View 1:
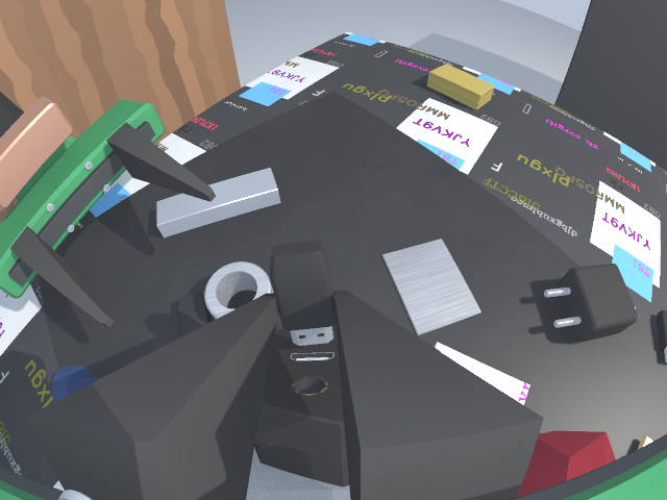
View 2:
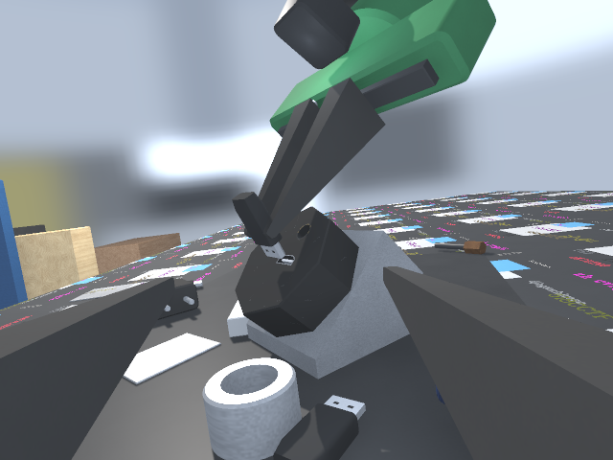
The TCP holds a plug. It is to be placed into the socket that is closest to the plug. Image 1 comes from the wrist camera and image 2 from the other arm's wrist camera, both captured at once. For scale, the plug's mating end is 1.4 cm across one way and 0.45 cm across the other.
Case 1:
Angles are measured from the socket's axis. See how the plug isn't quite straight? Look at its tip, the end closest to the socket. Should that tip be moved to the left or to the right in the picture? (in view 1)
Left

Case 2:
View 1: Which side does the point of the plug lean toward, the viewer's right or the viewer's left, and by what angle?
The viewer's right, 5°

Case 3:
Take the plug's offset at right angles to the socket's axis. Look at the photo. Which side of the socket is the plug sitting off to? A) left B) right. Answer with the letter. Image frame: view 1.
B

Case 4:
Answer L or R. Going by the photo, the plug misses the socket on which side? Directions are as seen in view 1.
R

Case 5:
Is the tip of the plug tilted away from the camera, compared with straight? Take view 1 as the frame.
Yes

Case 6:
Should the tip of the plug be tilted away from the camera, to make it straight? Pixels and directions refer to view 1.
No

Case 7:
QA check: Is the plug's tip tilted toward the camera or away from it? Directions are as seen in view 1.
The tip is tilted 18° away from the camera.

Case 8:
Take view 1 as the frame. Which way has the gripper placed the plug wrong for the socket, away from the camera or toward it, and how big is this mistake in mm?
Away from the camera, 1.1 mm.

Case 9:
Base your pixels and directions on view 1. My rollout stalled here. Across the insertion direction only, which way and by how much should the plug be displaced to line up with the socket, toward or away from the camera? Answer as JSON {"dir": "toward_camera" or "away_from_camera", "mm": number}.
{"dir": "toward_camera", "mm": 1.1}
